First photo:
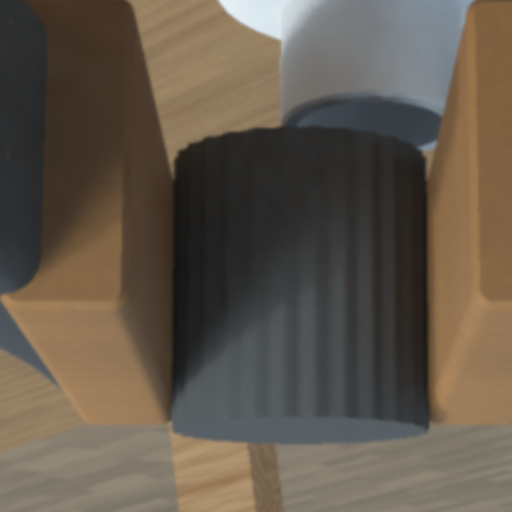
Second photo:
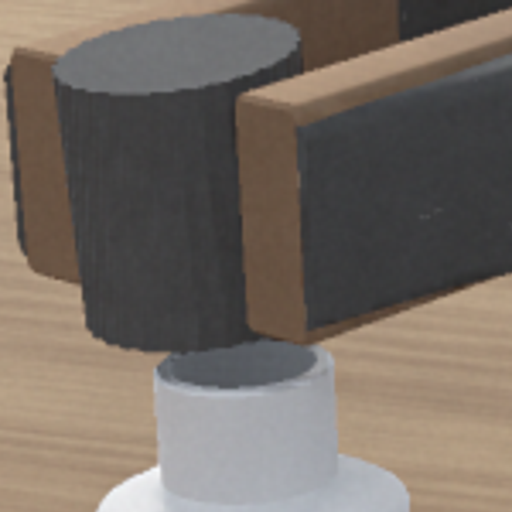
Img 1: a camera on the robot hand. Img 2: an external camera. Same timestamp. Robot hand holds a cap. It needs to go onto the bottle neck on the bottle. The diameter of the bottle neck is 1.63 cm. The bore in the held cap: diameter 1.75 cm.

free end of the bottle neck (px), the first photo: (372, 128)
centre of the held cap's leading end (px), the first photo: (300, 161)
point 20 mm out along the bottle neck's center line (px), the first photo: (373, 347)
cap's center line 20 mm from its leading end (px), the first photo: (300, 387)
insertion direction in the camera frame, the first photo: [0.00, -0.98, 0.19]
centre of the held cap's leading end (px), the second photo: (205, 307)
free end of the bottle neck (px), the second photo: (243, 363)
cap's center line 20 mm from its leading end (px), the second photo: (180, 95)
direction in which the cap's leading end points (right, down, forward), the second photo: [0.15, 0.86, 0.49]
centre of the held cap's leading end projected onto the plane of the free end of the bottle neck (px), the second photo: (208, 346)
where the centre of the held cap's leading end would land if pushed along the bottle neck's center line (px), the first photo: (300, 122)
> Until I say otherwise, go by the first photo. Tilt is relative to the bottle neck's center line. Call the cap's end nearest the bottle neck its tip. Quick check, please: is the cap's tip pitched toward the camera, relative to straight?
Yes
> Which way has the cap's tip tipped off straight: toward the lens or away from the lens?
Toward the lens, by 4°.
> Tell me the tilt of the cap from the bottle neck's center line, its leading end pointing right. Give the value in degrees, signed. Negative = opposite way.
0
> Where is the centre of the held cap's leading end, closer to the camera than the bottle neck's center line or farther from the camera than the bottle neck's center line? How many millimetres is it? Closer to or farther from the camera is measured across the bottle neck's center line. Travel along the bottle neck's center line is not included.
closer, 1.7 mm
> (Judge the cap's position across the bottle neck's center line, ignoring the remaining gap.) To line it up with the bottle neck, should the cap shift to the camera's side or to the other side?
the other side
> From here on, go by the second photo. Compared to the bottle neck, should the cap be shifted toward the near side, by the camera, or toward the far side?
Toward the near side, 5.8 mm.
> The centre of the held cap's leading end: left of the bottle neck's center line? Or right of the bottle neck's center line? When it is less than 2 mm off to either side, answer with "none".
left
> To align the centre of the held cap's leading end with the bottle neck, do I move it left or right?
right
